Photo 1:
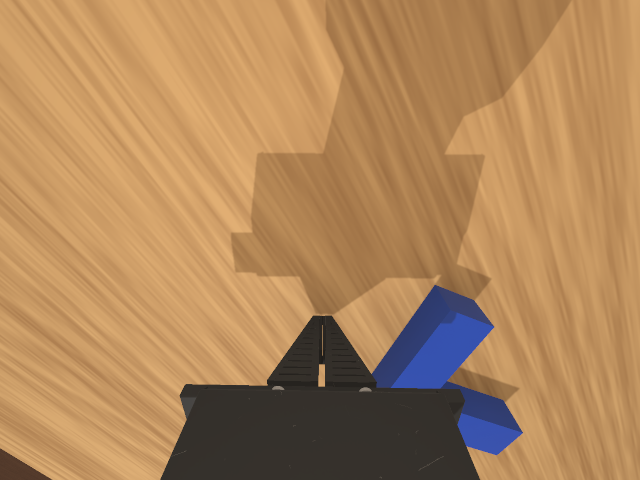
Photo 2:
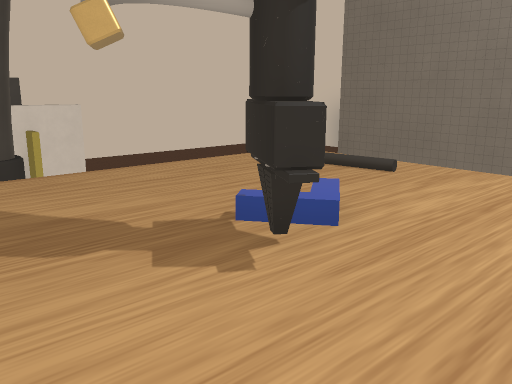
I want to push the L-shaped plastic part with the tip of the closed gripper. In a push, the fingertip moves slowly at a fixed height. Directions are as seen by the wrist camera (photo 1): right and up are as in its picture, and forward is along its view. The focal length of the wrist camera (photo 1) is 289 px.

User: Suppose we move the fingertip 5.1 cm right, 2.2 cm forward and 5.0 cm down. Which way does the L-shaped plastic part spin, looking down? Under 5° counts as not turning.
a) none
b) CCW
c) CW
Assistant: b

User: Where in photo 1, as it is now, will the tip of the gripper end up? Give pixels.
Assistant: (400, 388)
